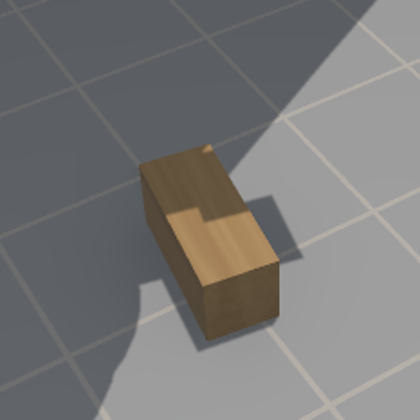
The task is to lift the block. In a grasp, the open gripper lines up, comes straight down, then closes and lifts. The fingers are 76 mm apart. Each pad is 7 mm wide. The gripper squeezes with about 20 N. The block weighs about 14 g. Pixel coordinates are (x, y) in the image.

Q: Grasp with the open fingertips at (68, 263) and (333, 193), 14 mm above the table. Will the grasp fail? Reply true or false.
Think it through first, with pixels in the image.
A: Way in: clear.
The fingers overlap it by 9 mm from their tips.
Width at the pads: 20 mm
Once gripped, the pads press on it head-on.
Weight: about 14 g
Center of mass: (208, 239), 3 mm horizontally from the middle of where it's gripped
The pads can hold that.
Answer: false
